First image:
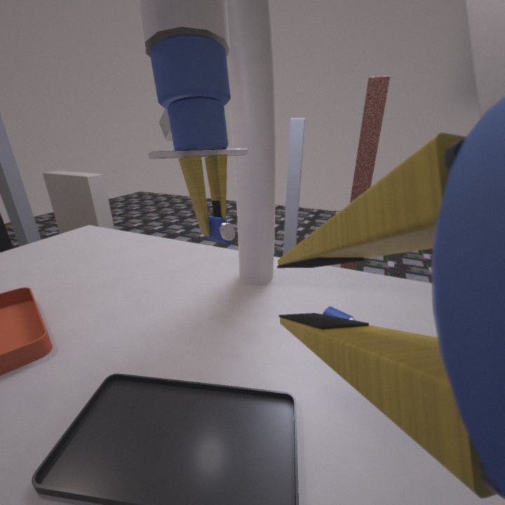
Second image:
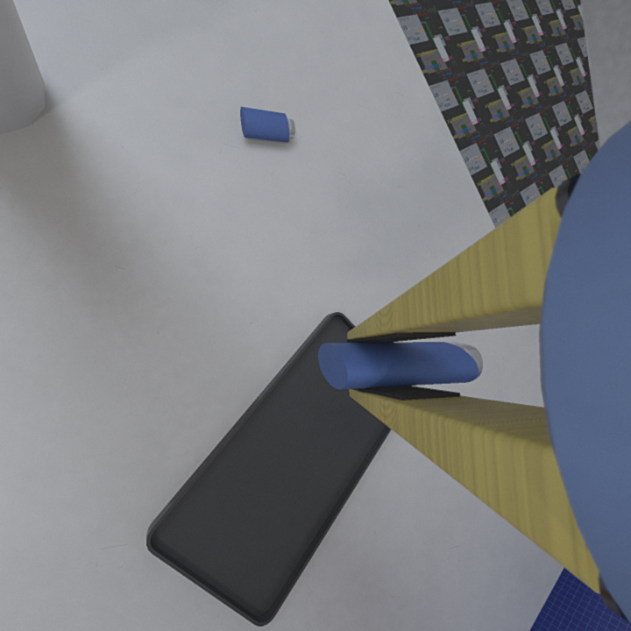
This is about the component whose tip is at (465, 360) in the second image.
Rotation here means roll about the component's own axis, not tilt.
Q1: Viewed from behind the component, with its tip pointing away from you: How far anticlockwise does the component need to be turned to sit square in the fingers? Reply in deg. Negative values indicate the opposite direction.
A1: 13
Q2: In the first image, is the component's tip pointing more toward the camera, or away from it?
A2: toward
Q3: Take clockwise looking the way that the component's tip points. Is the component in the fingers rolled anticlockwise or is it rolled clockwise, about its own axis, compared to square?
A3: clockwise
